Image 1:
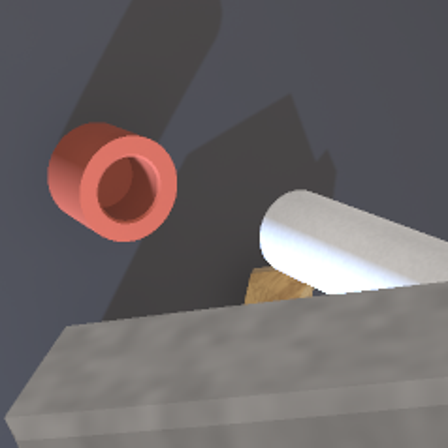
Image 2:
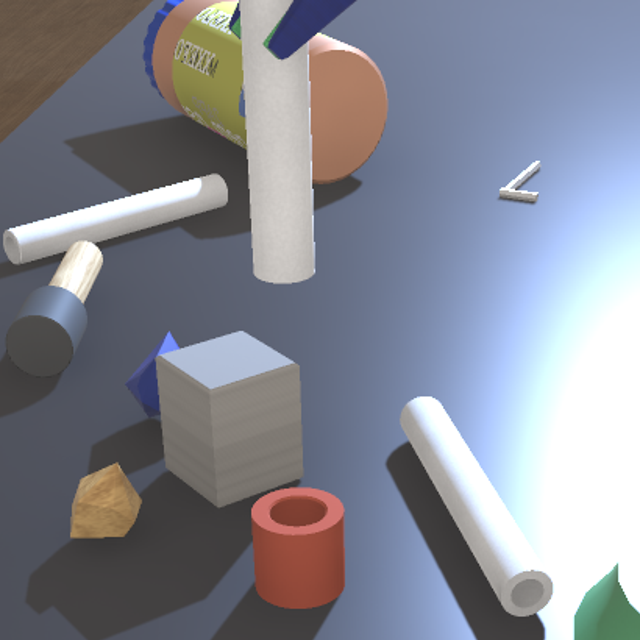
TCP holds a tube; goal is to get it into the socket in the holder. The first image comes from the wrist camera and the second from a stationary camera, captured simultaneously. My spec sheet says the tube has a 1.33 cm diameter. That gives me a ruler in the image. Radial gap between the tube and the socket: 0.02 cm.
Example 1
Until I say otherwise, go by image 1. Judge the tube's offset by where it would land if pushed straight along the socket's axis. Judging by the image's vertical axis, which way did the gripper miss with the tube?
Up

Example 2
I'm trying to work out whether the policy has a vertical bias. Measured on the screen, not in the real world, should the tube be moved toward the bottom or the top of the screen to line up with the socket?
Bottom
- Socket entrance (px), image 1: [129, 189]
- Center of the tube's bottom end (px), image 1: [296, 231]
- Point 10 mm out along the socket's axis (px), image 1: [148, 198]
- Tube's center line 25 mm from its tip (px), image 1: [392, 272]
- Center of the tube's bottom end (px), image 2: [284, 271]
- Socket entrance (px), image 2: [297, 510]
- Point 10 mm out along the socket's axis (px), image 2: [296, 474]
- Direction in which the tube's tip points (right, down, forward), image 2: [0.01, 0.84, 0.54]
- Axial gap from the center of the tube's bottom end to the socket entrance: 63.6 mm
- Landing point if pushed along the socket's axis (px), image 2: [294, 522]
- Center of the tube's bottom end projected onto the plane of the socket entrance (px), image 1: [136, 162]
